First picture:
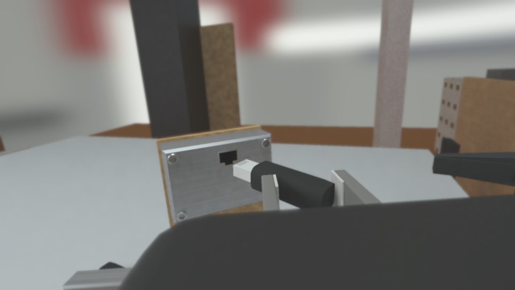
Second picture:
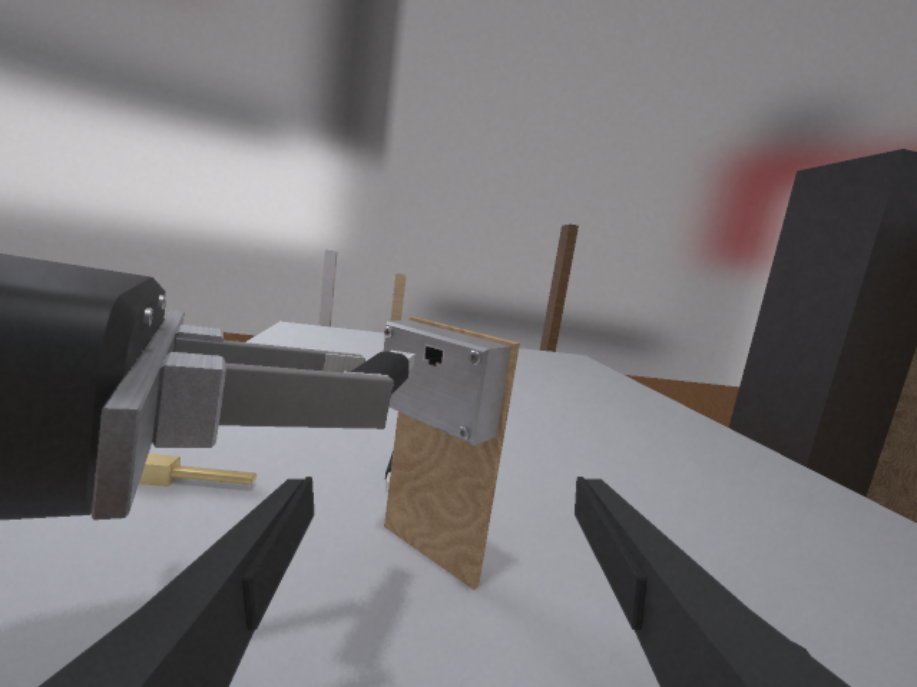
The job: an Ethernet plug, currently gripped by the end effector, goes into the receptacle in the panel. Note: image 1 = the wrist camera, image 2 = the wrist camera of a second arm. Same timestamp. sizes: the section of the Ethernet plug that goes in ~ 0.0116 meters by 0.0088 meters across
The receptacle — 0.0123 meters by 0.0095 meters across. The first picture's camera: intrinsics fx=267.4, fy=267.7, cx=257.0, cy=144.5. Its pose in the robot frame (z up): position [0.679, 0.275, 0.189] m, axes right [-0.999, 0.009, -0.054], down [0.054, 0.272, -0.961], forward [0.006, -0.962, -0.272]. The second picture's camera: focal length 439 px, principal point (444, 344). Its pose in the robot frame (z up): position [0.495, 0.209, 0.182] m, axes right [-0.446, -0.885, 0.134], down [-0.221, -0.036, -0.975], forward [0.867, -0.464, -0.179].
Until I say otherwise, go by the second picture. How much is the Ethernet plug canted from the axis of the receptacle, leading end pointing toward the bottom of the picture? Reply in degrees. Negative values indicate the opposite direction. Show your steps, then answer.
Leading end at (403, 358)
20 mm back along its center line: (388, 369)
If it were straight, that would be at (372, 361)
The difference has a component of 9.9 px toward the bottom of the picture
At about 2.19 px/mm, that's 9.9 / 2.19 = 4.5 mm
Its rear end leans asin(4.5 / 20) = 13° that way, so its leading end points toward the top of the picture
=> -13

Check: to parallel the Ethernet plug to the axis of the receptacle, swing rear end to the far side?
Yes
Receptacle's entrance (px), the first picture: (228, 156)
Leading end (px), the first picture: (239, 167)
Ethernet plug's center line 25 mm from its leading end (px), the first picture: (273, 179)
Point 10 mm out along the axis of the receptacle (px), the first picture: (233, 160)
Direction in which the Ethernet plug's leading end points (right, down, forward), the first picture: [-0.77, -0.22, 0.60]
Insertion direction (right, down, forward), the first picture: [-0.40, -0.23, 0.89]
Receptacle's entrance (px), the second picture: (433, 354)
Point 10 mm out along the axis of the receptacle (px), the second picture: (420, 356)
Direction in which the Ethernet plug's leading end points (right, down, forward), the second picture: [0.24, -0.23, 0.94]
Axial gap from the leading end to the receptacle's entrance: 22.8 mm
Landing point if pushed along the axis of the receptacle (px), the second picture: (433, 354)
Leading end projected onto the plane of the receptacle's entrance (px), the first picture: (228, 156)

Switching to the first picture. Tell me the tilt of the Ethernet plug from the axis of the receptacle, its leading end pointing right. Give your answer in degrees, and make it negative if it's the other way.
-27

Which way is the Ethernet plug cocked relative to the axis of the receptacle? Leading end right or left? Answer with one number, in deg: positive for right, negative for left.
-27
